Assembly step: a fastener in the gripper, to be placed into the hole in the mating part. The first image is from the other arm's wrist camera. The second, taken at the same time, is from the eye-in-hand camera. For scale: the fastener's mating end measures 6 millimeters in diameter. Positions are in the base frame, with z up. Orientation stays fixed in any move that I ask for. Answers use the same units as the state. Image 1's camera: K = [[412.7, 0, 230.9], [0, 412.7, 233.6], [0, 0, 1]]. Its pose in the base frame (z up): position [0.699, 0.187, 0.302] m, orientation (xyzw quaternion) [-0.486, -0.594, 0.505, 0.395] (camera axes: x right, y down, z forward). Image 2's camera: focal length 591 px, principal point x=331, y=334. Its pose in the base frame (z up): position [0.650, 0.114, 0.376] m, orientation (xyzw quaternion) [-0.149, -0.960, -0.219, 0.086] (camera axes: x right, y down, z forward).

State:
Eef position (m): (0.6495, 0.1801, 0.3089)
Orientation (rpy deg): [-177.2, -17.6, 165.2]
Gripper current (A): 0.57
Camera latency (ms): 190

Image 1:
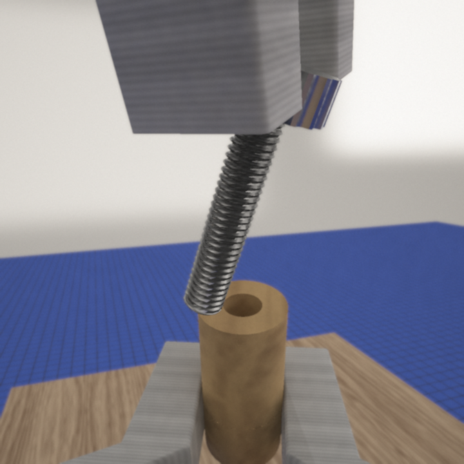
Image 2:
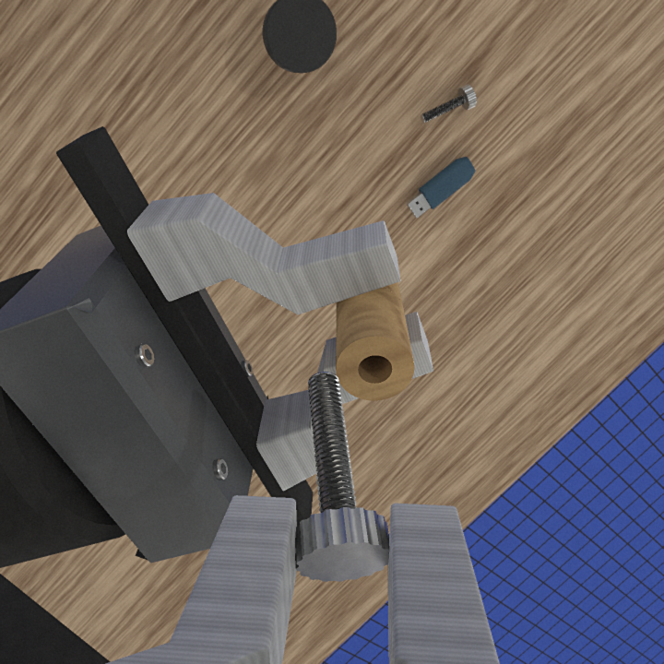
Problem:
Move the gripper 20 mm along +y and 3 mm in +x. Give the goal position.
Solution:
(0.6525, 0.2001, 0.3089)
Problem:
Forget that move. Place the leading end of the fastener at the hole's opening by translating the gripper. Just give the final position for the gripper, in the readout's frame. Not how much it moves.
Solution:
(0.6388, 0.1839, 0.3050)
